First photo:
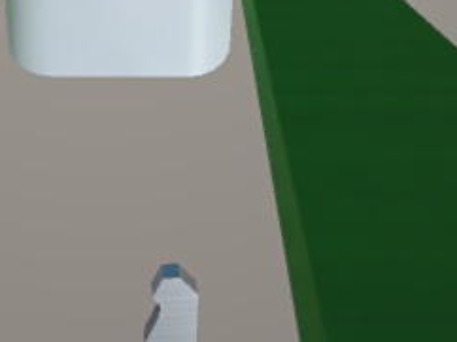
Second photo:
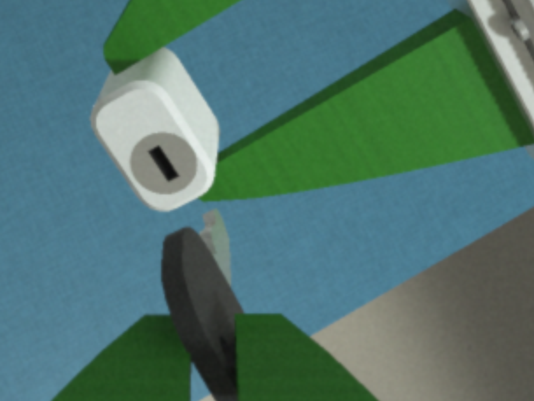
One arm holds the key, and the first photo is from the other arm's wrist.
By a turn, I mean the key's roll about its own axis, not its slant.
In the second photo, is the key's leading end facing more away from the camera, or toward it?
Away
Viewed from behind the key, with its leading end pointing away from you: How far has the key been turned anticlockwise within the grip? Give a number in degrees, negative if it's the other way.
+26
